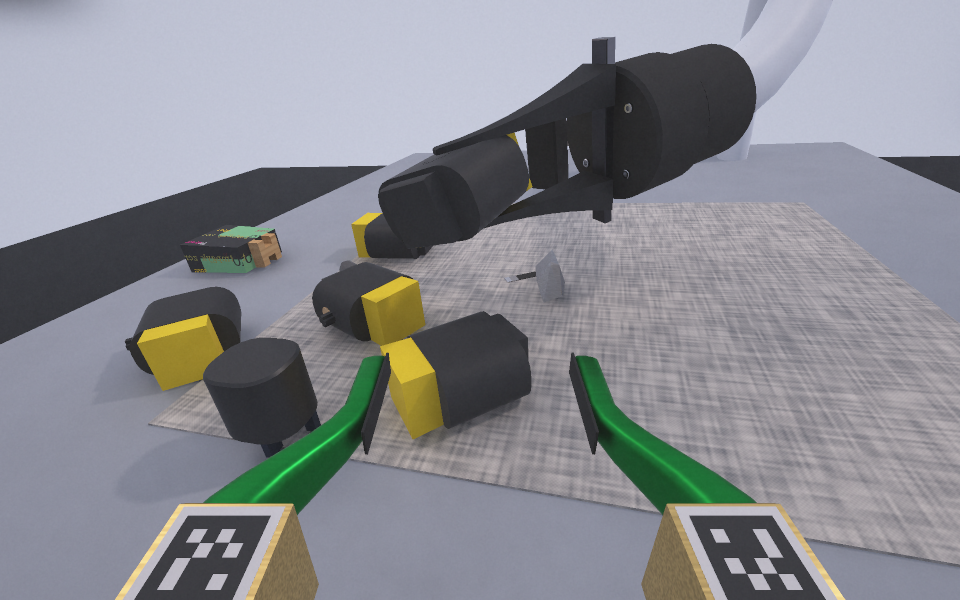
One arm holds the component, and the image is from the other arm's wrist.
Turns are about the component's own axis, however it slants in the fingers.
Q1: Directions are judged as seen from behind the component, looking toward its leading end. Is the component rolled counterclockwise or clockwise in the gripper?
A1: clockwise
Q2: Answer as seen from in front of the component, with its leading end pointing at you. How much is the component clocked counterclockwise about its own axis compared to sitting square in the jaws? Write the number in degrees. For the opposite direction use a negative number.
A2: +15
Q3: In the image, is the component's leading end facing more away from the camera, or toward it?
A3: toward
